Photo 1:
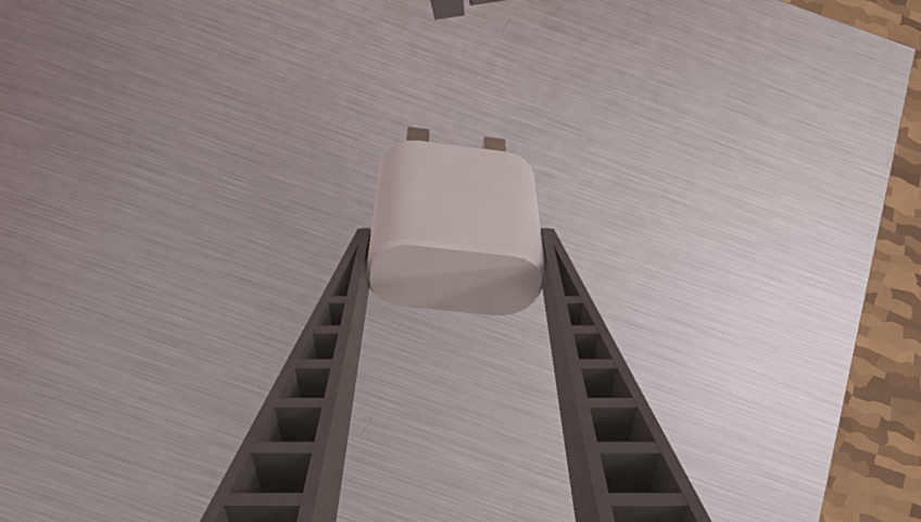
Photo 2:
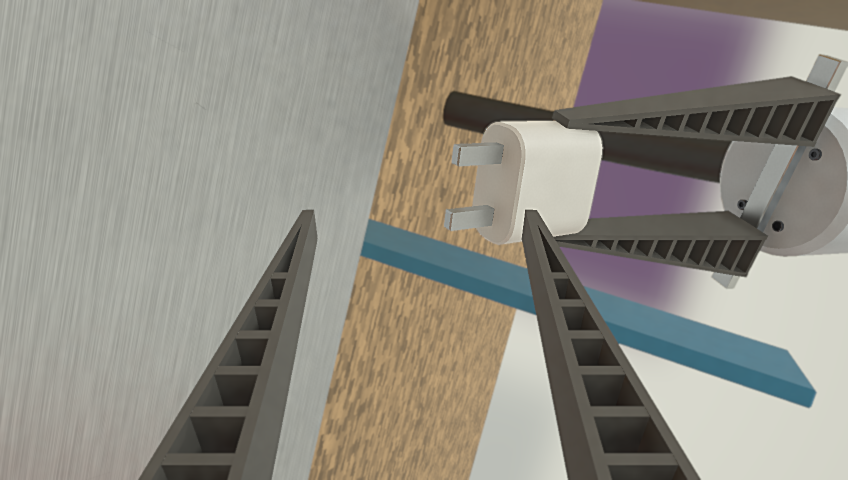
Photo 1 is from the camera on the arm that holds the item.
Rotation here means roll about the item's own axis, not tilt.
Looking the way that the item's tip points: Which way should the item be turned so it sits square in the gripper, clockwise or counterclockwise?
Counterclockwise
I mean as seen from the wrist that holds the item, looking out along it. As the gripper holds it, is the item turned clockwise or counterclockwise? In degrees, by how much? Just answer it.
9° clockwise
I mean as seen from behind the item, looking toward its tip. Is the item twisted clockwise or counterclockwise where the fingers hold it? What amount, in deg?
9° clockwise
